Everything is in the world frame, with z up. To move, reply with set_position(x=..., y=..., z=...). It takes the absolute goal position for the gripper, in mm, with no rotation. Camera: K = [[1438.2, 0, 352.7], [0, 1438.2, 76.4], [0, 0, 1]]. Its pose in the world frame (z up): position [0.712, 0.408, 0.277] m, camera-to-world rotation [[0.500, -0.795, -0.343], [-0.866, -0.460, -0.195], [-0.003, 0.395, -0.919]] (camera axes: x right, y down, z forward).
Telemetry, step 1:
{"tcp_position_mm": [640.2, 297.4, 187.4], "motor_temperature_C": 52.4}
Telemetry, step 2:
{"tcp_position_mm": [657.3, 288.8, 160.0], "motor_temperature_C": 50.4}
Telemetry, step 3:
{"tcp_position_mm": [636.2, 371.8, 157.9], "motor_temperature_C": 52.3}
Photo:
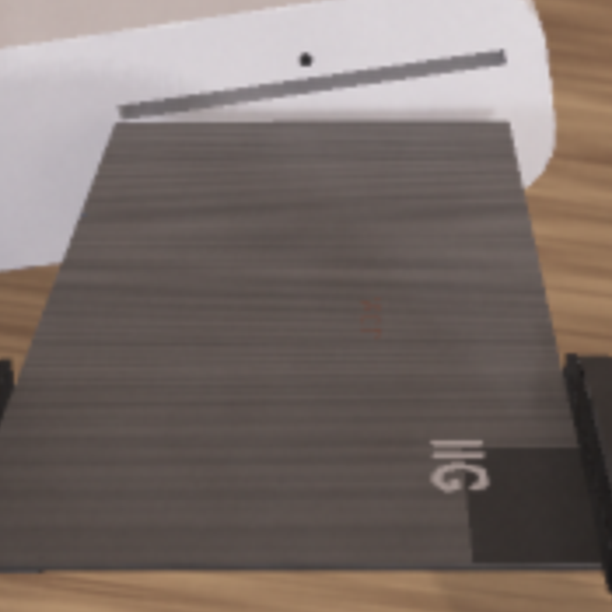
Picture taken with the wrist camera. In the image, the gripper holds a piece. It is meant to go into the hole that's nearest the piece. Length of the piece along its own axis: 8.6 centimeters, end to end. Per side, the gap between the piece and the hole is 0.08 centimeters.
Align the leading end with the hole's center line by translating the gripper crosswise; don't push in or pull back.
set_position(x=638.1, y=373.3, z=157.9)
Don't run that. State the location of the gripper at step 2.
[657.3, 288.8, 160.0]
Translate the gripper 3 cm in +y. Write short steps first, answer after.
Now at [636.2, 371.8, 157.9]
Move by [0.0, 30.0, 0.0]
x: 636.2 + 0.0 = 636.2
y: 371.8 + 30.0 = 401.8
z: 157.9 + 0.0 = 157.9
Answer: set_position(x=636.2, y=401.8, z=157.9)
